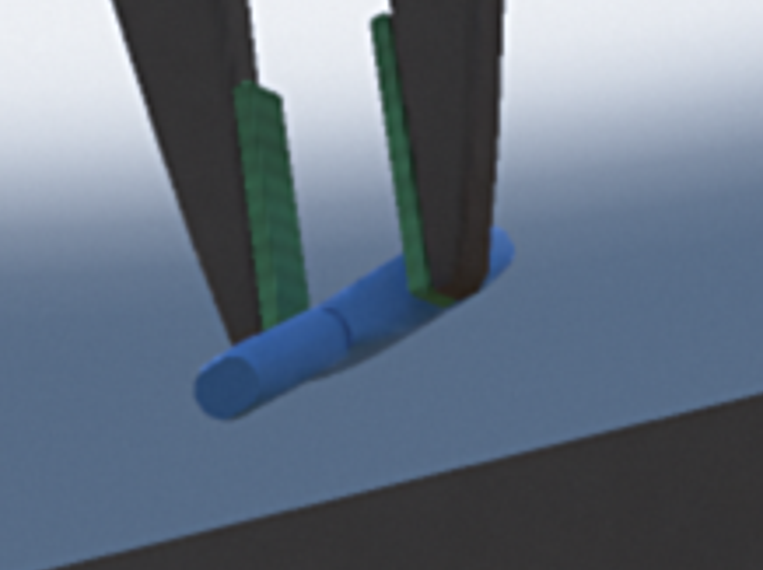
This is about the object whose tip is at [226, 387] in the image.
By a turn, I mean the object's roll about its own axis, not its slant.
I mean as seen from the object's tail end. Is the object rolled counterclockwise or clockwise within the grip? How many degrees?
Clockwise, 7°
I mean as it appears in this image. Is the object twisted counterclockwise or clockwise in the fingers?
Counterclockwise
